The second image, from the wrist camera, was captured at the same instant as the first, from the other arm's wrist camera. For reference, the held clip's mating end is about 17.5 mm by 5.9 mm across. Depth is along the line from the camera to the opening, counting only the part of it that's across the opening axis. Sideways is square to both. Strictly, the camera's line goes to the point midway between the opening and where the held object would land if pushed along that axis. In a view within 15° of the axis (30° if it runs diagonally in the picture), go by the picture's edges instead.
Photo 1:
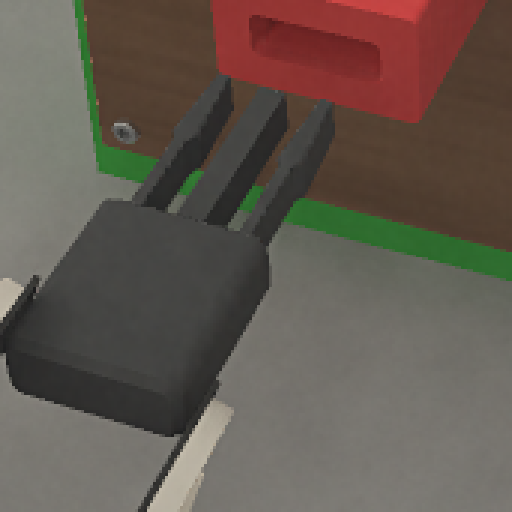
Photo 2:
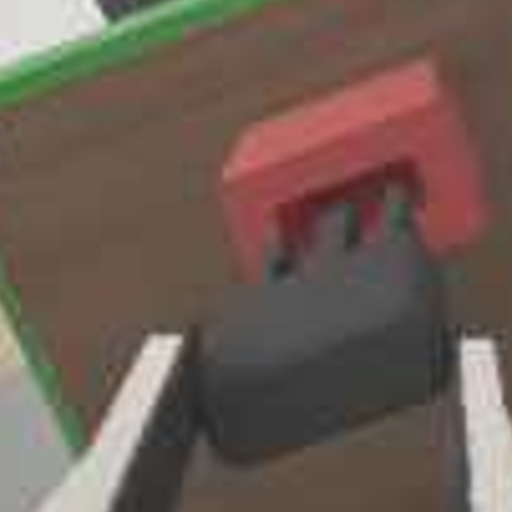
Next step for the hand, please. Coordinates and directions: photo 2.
It's lined up and straight, so push it straight in.
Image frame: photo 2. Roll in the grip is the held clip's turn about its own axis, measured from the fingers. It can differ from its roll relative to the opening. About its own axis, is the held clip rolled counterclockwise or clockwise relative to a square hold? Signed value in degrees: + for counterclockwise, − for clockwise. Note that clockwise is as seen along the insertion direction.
22
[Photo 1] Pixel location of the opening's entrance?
(314, 49)
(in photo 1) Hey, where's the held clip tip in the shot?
(276, 104)
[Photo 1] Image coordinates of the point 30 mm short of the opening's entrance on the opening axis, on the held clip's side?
(209, 212)
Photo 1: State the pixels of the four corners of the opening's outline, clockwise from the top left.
(247, 12), (380, 44), (382, 85), (251, 53)
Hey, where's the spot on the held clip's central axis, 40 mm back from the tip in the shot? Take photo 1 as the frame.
(119, 346)
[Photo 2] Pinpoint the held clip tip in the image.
(345, 231)
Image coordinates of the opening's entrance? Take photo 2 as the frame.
(351, 206)
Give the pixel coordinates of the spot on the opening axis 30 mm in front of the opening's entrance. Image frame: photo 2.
(339, 287)
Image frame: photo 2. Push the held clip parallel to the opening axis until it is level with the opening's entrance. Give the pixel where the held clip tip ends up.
(349, 204)
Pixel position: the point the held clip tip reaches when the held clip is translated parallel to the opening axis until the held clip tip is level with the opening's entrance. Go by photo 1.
(313, 46)
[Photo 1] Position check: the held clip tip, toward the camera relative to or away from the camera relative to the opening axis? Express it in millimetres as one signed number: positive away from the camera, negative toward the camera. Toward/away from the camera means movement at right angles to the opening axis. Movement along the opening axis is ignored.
0
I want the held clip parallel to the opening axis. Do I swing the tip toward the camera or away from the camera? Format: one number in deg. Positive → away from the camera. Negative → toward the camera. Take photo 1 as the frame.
0
